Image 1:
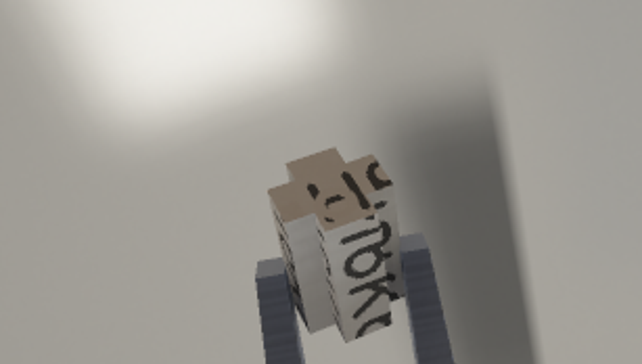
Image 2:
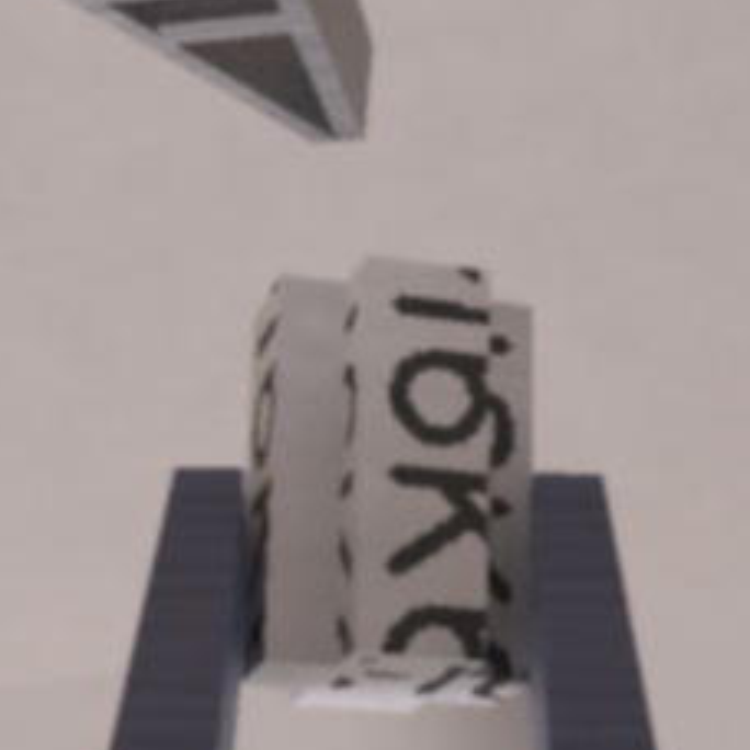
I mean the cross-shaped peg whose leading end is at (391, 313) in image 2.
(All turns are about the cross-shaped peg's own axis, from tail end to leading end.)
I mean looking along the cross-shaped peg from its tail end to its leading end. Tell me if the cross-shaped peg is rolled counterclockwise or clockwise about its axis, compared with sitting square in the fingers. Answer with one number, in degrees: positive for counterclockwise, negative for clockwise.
-15

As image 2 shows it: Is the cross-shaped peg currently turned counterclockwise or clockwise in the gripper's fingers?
Clockwise

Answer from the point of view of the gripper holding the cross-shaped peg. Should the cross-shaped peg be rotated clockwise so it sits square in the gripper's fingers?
No

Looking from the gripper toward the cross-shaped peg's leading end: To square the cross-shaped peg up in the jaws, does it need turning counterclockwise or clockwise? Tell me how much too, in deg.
15° counterclockwise
